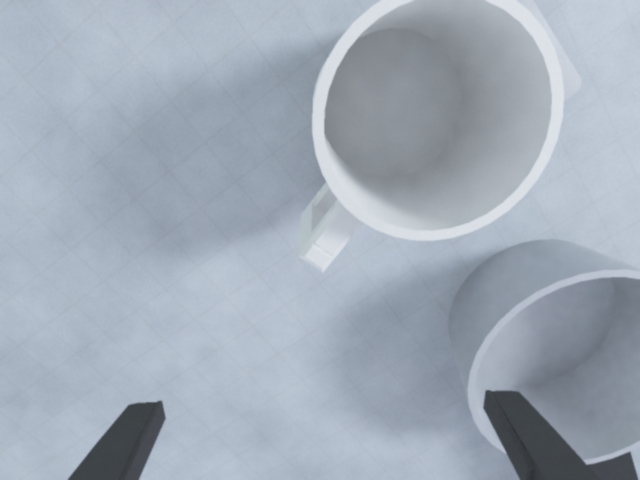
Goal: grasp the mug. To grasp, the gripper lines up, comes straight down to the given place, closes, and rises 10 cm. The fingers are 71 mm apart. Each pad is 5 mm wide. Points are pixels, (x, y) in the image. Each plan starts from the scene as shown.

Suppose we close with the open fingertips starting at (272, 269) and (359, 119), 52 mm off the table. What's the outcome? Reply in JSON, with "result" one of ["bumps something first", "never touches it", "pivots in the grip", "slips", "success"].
{"result": "success"}

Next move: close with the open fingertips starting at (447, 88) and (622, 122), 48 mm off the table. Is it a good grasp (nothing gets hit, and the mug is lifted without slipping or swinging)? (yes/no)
yes

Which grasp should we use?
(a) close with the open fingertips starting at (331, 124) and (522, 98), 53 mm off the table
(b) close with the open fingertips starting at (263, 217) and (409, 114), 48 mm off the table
(b)

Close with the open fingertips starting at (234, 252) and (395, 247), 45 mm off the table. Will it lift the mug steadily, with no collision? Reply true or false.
false

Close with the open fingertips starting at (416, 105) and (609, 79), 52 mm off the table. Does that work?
Yes.

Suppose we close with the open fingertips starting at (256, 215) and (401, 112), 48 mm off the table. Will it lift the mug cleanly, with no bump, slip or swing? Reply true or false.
true

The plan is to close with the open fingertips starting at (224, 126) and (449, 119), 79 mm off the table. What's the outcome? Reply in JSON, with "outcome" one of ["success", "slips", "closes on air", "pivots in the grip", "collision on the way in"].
{"outcome": "success"}
